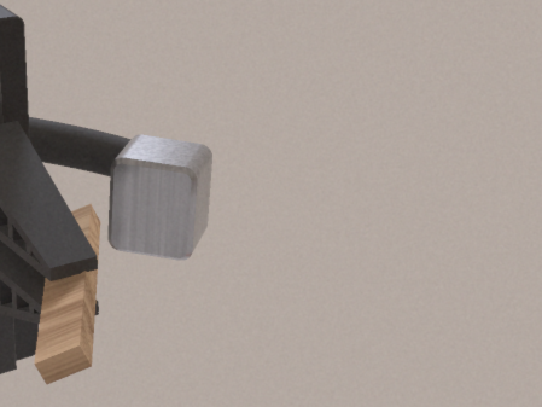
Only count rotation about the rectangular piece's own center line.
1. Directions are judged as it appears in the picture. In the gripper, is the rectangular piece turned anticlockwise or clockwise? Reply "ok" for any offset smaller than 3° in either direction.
anticlockwise
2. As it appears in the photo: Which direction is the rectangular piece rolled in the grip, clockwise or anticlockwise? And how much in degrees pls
anticlockwise, 24.2°
